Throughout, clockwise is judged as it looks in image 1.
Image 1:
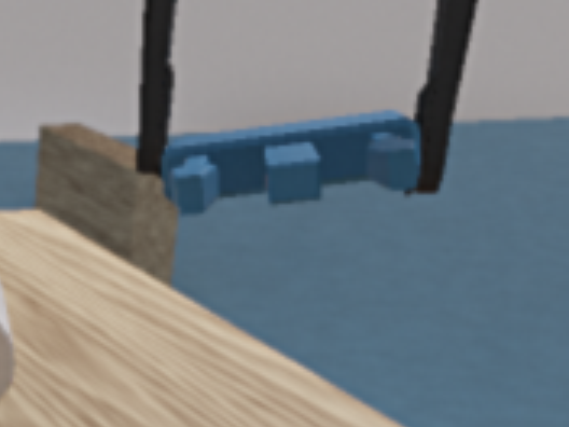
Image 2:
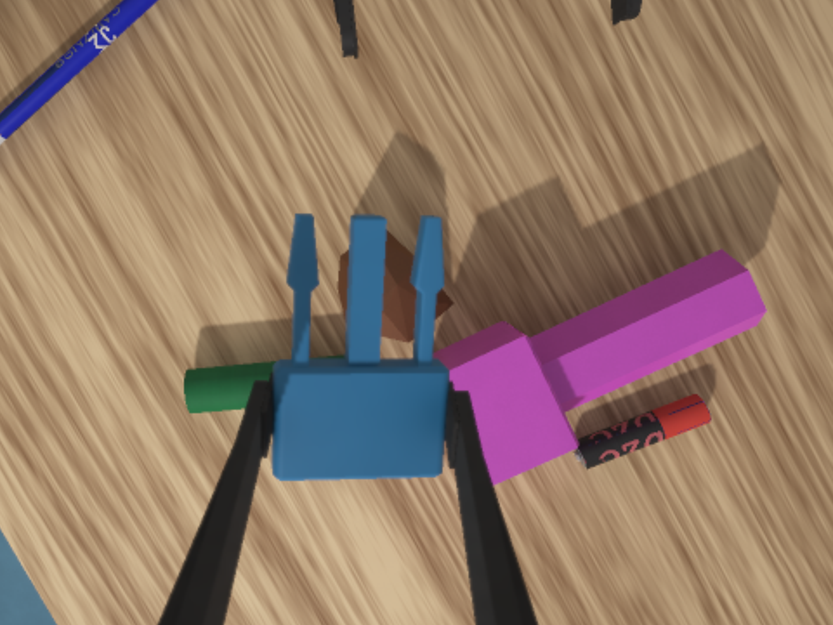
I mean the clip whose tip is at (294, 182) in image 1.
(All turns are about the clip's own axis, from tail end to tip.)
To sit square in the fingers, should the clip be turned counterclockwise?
No
